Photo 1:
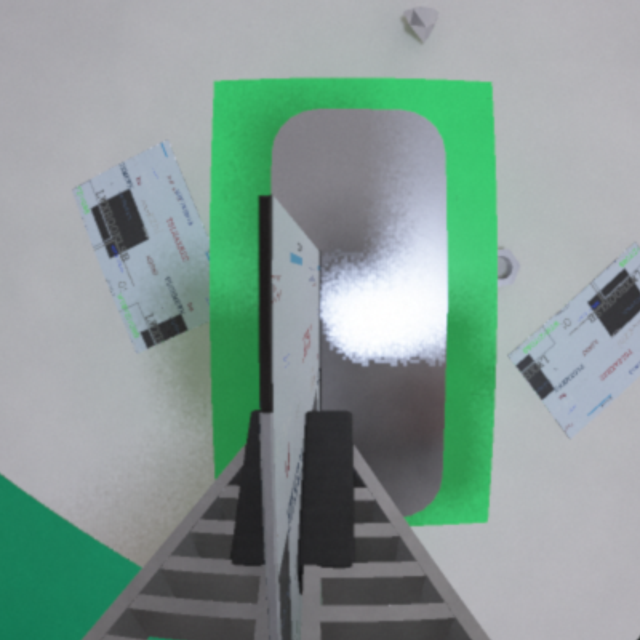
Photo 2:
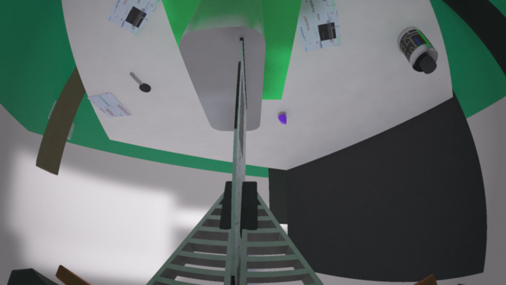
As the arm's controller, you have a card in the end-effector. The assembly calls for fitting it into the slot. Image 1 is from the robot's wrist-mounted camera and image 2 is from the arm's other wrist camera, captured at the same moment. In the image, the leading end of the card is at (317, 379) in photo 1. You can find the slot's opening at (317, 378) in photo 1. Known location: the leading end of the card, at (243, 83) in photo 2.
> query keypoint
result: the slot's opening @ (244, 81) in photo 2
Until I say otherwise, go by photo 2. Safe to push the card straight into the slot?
Yes. It's lined up and straight, so guide it straight in.
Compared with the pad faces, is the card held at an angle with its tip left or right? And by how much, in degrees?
0°
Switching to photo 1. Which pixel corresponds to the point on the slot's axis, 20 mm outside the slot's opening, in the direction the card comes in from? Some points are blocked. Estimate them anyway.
(313, 397)
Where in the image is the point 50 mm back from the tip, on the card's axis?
(302, 448)
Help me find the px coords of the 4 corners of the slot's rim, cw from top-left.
(313, 254), (321, 254), (321, 493), (314, 493)
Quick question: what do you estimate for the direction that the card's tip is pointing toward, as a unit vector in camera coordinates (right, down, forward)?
[0.00, -0.02, 1.00]
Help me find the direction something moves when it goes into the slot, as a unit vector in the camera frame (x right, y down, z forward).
[0.00, -0.01, 1.00]
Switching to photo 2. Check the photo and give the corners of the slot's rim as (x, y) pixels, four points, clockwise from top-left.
(239, 39), (243, 38), (246, 108), (244, 108)
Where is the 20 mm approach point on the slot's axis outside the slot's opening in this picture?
(243, 113)
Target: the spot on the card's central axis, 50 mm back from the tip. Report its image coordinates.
(241, 183)
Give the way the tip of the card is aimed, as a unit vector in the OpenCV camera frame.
[0.00, -0.92, 0.39]
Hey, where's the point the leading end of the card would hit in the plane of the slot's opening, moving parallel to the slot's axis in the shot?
(244, 81)
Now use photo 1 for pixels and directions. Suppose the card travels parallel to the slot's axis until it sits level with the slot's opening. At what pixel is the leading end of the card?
(317, 378)
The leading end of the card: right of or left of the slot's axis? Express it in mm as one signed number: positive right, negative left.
0.0
